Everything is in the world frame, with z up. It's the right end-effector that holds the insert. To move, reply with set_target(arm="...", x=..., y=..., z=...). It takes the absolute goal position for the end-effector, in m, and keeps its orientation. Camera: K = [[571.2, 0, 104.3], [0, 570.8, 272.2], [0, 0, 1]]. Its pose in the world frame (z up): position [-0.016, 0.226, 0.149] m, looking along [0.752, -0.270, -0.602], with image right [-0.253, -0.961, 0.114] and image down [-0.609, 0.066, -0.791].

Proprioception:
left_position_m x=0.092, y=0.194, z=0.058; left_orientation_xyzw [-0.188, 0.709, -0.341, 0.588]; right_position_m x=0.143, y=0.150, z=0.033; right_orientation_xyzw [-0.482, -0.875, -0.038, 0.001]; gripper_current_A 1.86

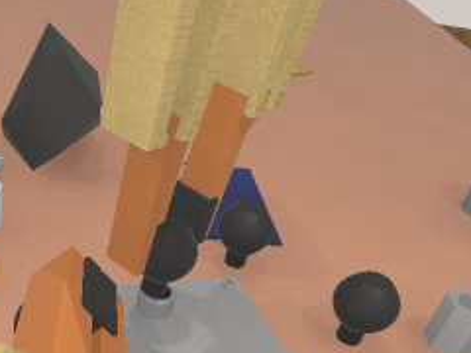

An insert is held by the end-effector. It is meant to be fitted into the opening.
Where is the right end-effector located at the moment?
x=0.143, y=0.150, z=0.033
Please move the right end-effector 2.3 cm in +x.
set_target(arm="right", x=0.166, y=0.150, z=0.033)
